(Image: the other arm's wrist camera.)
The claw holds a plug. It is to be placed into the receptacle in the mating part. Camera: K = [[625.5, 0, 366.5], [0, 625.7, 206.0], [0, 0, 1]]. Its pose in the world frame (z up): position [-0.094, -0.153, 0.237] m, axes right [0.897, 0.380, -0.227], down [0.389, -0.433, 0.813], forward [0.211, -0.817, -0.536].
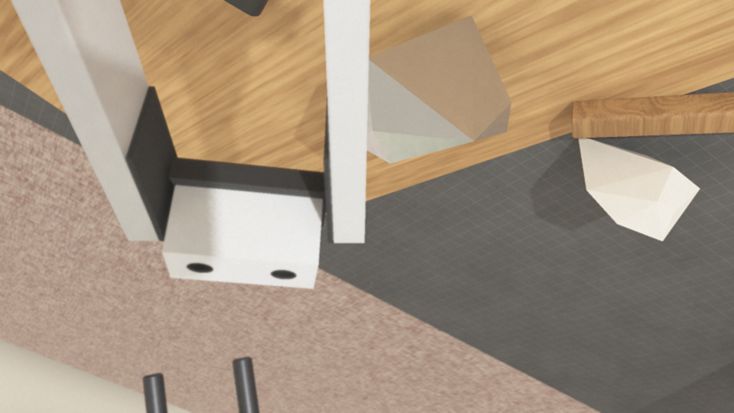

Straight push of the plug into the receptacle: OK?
Not yet. Tilt the plug's rear end 15 degrees left and 16 degrees closer to the camera, pivoting on its tip. Shift the plug 6.7 mm right and 4.6 mm closer to the camera. Then push it straight in.
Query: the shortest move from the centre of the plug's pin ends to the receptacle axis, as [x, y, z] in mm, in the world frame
[5.8, 5.6, -1.3]
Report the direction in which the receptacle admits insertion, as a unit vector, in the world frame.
[-0.22, 0.00, -0.98]
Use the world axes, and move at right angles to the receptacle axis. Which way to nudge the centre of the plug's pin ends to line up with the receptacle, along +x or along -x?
+x
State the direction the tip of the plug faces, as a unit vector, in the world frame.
[-0.50, 0.22, -0.84]
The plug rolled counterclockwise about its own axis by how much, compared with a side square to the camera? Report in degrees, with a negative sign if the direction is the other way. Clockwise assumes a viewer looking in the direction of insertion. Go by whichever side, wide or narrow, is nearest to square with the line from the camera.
6
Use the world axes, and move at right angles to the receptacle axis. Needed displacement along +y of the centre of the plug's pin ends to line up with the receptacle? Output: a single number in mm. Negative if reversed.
5.6
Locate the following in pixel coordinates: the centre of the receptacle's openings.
(242, 271)
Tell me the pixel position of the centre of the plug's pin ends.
(197, 365)
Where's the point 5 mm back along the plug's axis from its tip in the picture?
(200, 389)
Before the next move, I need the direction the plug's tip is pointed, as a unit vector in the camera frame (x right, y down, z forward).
[-0.17, -0.97, 0.16]
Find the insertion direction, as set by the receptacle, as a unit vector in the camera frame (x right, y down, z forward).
[0.03, -0.88, 0.48]
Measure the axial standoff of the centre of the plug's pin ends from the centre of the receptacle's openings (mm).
21.2
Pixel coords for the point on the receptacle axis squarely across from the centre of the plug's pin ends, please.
(230, 363)
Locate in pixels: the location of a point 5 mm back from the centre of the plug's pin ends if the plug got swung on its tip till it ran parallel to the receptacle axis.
(194, 389)
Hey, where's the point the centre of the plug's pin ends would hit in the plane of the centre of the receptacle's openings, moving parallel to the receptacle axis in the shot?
(211, 275)
